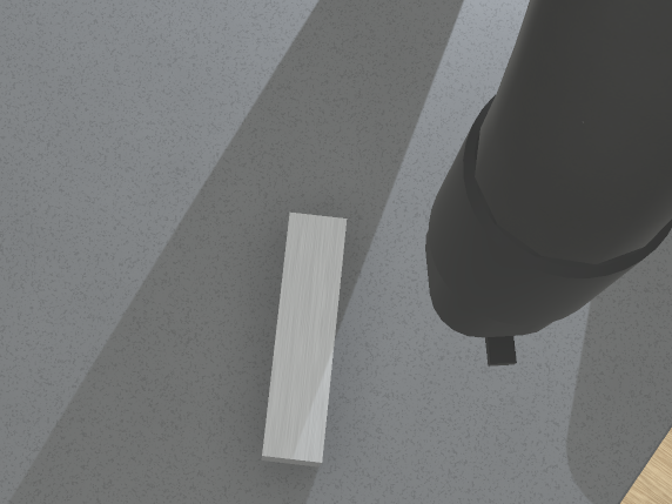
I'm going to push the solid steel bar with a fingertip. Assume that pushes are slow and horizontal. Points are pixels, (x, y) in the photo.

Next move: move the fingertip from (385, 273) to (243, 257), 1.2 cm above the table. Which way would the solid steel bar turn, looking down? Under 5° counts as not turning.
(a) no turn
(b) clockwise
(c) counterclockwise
c
